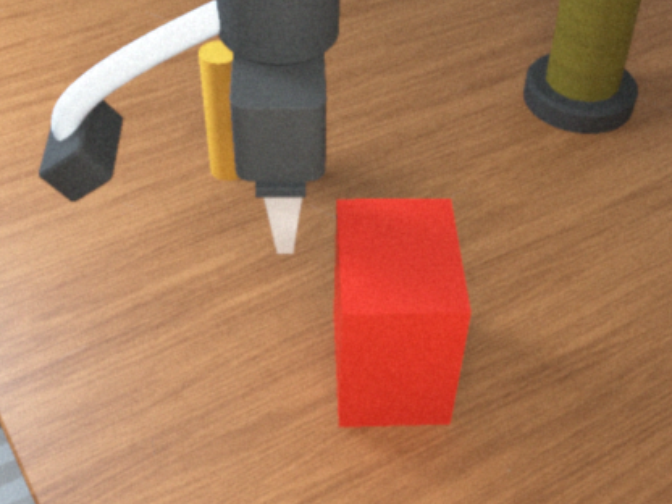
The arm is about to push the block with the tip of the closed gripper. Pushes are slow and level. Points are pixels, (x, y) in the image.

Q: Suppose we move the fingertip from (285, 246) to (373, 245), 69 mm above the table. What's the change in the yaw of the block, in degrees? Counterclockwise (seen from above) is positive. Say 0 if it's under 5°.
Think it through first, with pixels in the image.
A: In the image, it goes mostly right.
The center of mass is at (394, 313). Projected to the push's height, it's at (396, 290).
The push's line passes above the center of mass.
Pushing right, above the center of mass, turns it clockwise.
Answer: -22
